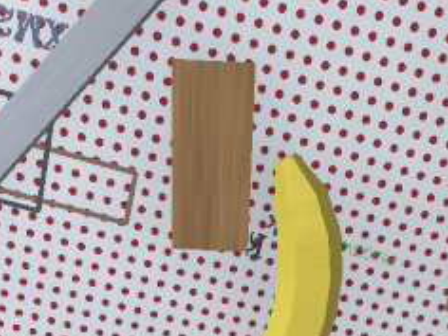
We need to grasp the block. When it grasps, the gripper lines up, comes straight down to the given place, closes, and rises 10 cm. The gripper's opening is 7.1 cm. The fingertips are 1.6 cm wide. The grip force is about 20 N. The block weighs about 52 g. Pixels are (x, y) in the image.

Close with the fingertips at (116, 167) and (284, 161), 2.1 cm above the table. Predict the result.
It's held firmly, and lifts cleanly.
